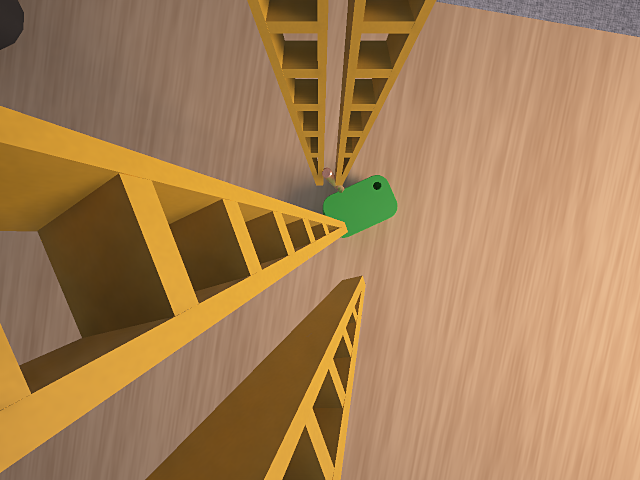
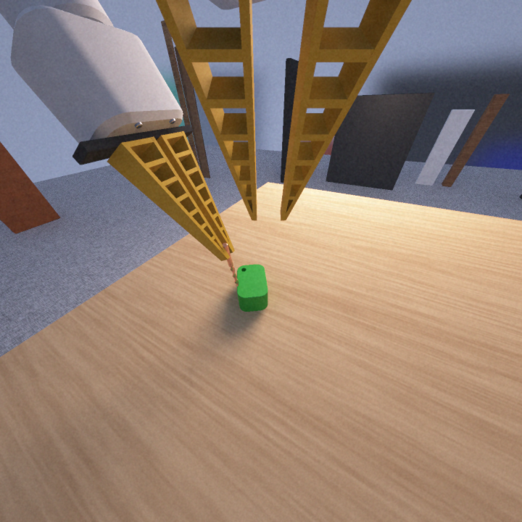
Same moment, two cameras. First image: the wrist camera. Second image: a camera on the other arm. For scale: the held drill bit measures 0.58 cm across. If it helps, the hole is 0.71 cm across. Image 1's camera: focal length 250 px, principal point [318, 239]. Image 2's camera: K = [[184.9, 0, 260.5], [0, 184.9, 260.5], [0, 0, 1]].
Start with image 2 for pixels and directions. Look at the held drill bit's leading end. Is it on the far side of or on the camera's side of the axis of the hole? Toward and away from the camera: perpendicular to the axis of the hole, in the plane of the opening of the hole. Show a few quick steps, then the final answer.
Image 2: leading end at [237, 284], hole at [243, 269]
Image 1: leading end at [341, 190], hole at [377, 185]
Let g be the gap along the axis, d the offset away from image 2's camera, and s the offset to the right in image 2
s ≈ -11.6 mm
In image 2 it looks -19.2 mm out along the axis: 0.73 g + 0.68 d + 0.02 s = -19.2
In image 1 it looks -26.5 mm out along the axis: 0.28 g + 0.95 d - 0.13 s = -26.5
Solving: g = 2.0 mm, d = -30.1 mm
So: Camera's side
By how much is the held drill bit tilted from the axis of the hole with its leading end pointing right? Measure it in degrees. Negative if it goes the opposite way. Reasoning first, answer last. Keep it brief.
Leading end at [237, 284]
50 mm back along its center line: [230, 262]
If it were straight, that would be at [232, 256]
The difference has a component of 3.4 px left
At about 0.87 px/mm, that's 3.4 / 0.87 = 3.9 mm
Its back end leans asin(3.9 / 50) = 4° that way, so its leading end points right
So: 4
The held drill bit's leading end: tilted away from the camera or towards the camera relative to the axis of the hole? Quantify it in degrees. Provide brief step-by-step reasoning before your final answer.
Leading end at [237, 284]
50 mm back along its center line: [230, 262]
If it were straight, that would be at [232, 256]
The difference has a component of 5.0 px towards the camera
At about 0.54 px/mm, that's 5.0 / 0.54 = 9.3 mm
Its back end leans asin(9.3 / 50) = 11° that way, so its leading end points away from the camera
So: 11° away
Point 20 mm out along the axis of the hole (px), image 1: [382, 181]
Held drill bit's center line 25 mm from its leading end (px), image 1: [338, 186]
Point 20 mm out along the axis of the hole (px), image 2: [242, 259]
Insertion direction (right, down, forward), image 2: [0.02, 0.76, 0.65]
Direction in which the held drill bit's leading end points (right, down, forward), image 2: [0.06, 0.62, 0.78]
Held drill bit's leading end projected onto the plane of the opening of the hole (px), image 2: [237, 285]
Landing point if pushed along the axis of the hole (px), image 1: [341, 190]
